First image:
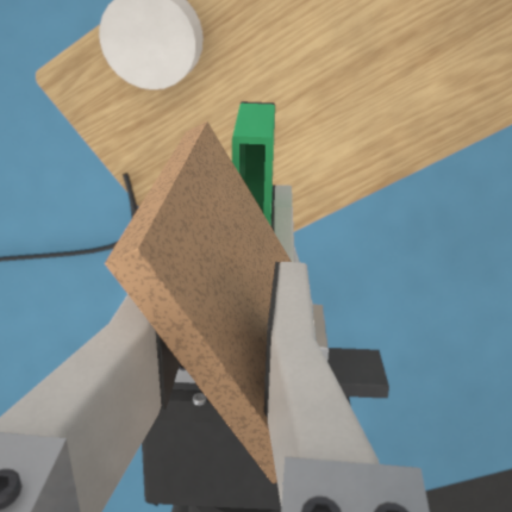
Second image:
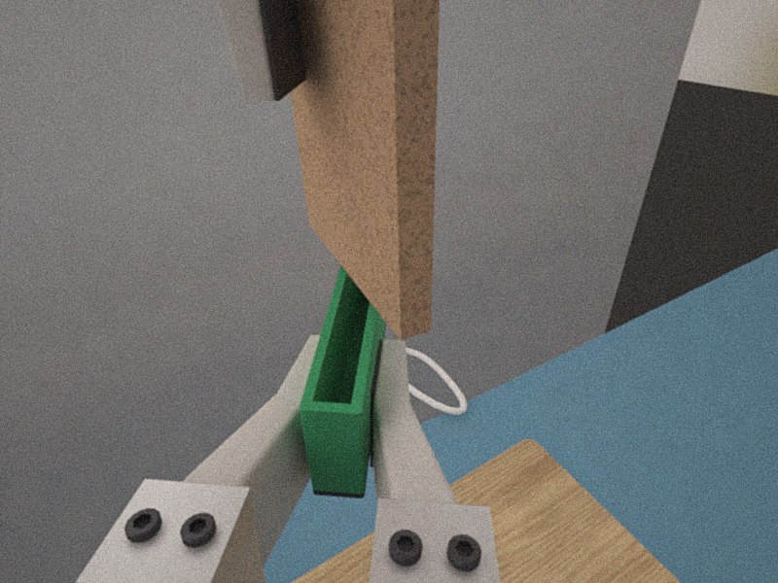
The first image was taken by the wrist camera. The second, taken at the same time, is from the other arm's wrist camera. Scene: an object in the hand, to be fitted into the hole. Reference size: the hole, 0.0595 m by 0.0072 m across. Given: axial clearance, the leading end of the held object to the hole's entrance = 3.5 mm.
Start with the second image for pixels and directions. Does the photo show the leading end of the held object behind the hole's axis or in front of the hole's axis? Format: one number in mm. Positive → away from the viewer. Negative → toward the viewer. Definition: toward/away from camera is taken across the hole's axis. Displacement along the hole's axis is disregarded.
9.3
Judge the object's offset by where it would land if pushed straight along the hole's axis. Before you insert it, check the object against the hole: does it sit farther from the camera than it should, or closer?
Farther
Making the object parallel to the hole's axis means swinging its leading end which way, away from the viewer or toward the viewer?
away
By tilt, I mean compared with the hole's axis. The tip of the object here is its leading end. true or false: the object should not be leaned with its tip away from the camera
false
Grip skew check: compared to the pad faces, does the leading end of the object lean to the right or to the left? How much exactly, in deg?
0°
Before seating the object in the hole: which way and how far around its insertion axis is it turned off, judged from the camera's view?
counterclockwise 30°
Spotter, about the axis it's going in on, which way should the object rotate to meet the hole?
Clockwise
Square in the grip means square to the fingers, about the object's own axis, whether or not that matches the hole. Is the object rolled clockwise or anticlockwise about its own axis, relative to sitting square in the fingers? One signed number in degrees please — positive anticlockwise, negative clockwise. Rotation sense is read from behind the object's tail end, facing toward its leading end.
30
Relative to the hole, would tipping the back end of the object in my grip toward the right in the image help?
Yes
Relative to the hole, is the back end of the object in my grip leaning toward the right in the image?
No
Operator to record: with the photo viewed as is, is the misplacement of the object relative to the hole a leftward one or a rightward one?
Rightward
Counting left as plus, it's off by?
-1.4 mm
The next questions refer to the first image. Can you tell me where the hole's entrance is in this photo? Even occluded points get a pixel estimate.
[250, 235]
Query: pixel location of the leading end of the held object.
[250, 214]
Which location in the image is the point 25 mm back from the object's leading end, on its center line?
[239, 262]
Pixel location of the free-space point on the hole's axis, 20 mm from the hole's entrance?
[246, 276]
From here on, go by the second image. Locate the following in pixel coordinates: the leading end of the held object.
[358, 268]
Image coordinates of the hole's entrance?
[354, 302]
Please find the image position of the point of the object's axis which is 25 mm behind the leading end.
[350, 169]
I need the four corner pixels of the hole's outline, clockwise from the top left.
[355, 238], [380, 239], [351, 404], [312, 401]
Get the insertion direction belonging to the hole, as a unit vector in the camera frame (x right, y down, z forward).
[-0.01, 0.80, 0.60]
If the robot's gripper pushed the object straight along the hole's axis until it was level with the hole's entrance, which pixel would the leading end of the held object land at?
[359, 279]
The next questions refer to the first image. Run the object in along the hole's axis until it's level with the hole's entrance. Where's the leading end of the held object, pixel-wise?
[251, 208]
